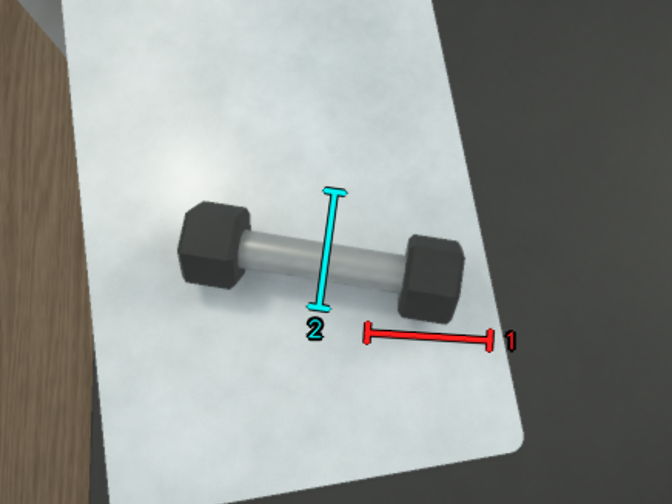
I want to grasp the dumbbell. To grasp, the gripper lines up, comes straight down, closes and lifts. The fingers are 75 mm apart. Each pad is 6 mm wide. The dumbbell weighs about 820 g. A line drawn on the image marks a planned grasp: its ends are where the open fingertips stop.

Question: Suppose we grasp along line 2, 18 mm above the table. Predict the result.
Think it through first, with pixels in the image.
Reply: Open fingertips: (318, 307) and (334, 191)
Way in: clear.
The fingers overlap it by 16 mm from their tips.
Width at the pads: 23 mm
Once gripped, the pads press on it head-on.
Weight: about 820 g
Center of mass: (322, 261), 1 mm horizontally from the middle of where it's gripped
The pads can hold that.
Answer: It's held firmly, and lifts cleanly.
